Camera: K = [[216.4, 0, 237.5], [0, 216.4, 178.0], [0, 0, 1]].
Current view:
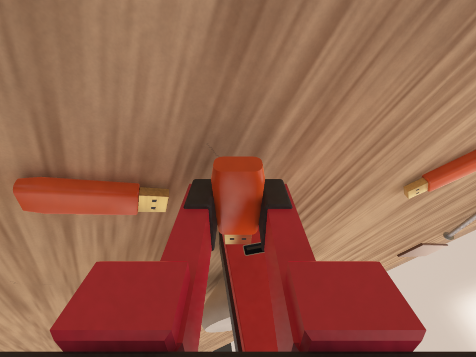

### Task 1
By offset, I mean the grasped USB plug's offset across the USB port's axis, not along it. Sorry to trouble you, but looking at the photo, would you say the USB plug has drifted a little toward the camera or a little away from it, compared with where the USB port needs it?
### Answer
toward
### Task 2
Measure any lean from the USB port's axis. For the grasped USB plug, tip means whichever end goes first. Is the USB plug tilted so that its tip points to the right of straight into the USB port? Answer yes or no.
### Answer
yes
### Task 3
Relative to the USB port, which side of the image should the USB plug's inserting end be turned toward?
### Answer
Left
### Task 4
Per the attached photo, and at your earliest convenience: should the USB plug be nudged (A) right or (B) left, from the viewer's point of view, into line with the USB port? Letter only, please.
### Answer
A
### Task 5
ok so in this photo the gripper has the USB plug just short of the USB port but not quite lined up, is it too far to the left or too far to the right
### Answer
too far to the left
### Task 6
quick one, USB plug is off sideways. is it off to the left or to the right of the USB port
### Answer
to the left
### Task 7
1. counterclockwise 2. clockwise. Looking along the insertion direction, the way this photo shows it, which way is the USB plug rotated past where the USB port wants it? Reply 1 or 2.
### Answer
2
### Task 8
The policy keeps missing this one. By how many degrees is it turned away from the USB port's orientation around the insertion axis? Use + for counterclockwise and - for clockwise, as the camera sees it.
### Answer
-11.8°
